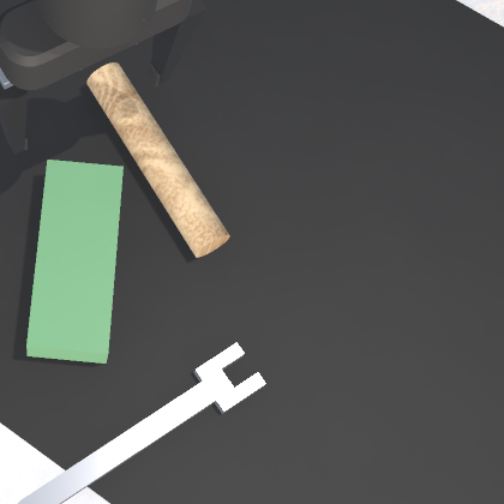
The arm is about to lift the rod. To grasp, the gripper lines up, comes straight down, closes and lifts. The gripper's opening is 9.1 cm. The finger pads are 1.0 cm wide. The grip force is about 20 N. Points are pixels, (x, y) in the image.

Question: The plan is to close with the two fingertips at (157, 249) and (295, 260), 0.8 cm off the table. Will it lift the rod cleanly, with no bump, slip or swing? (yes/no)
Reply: no
